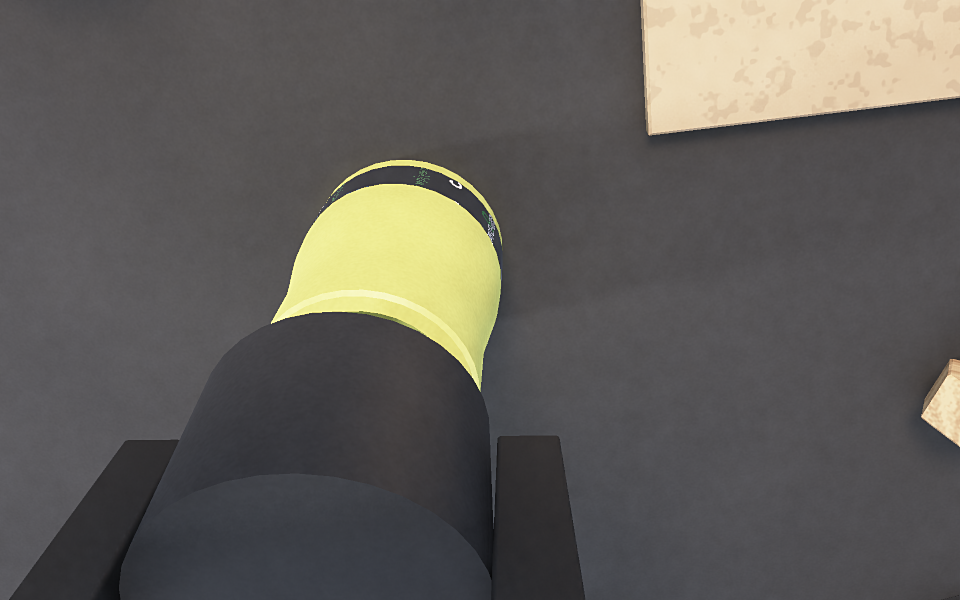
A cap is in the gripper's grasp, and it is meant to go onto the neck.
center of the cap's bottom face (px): [346, 432]
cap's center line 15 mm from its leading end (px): [332, 505]
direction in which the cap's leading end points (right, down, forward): [-0.01, -0.51, 0.86]
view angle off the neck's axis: 36.6°
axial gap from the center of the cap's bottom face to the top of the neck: 15.3 mm
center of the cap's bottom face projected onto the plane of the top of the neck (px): [364, 375]
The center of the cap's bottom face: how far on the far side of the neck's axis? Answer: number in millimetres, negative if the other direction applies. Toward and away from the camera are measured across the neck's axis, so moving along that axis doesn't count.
-3.3
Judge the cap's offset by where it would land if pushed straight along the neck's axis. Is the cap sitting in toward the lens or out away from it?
in
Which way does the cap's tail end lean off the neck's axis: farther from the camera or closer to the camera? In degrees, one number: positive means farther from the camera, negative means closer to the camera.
1.2
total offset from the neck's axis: 3.5 mm
